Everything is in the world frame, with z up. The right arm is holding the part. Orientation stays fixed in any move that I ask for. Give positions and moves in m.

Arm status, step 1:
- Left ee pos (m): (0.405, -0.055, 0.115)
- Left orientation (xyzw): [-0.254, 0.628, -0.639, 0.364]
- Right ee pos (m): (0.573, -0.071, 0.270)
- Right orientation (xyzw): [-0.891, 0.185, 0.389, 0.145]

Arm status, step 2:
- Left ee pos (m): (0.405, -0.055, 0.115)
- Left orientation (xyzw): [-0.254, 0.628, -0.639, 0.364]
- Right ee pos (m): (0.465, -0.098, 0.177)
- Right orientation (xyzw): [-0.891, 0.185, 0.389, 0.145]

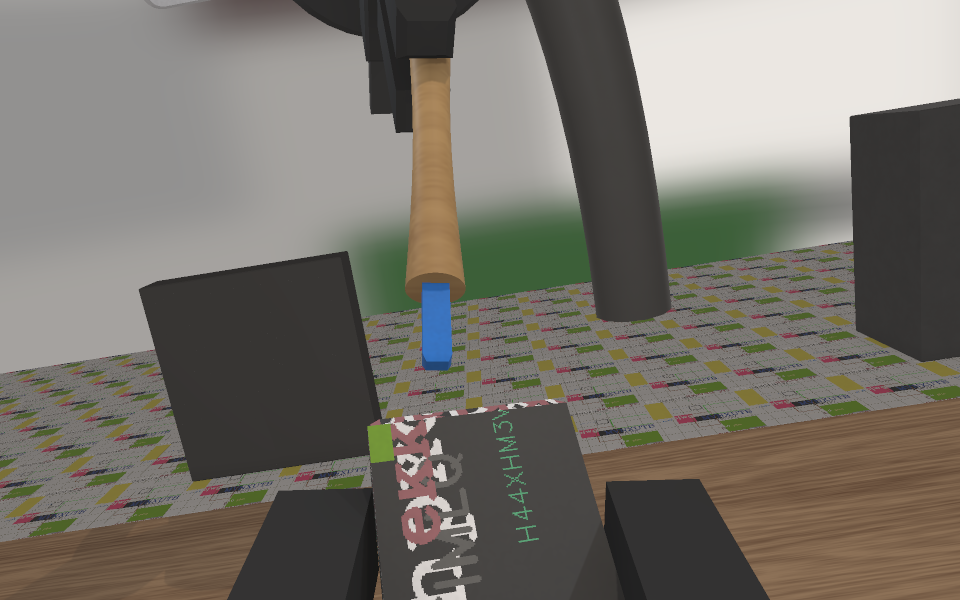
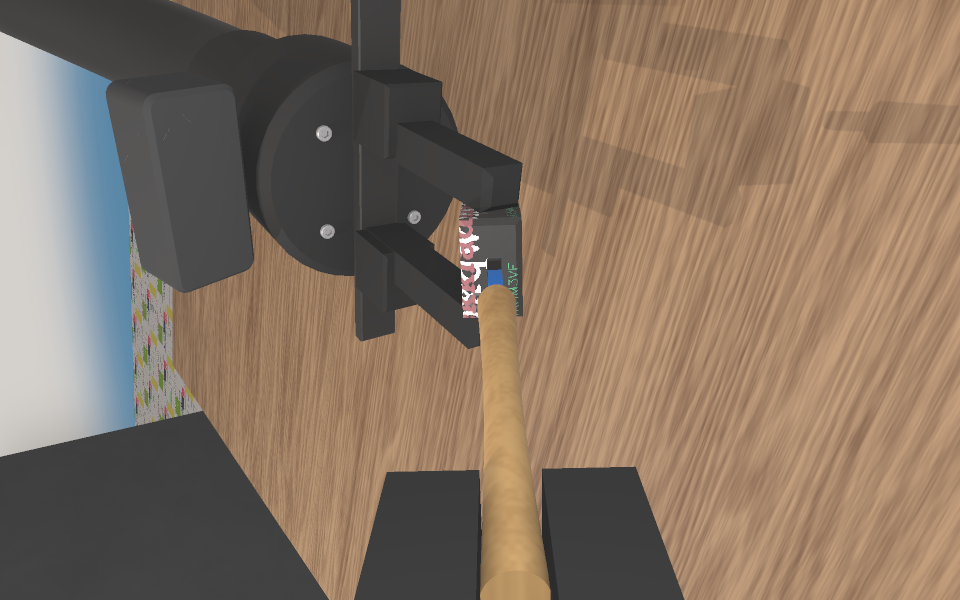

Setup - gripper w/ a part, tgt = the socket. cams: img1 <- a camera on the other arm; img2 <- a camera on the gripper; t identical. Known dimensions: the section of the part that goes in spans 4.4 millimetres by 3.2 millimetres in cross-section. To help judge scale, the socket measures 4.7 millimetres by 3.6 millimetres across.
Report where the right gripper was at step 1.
(0.573, -0.071, 0.270)
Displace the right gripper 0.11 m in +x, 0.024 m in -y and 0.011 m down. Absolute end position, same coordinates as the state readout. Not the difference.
(0.575, -0.122, 0.166)
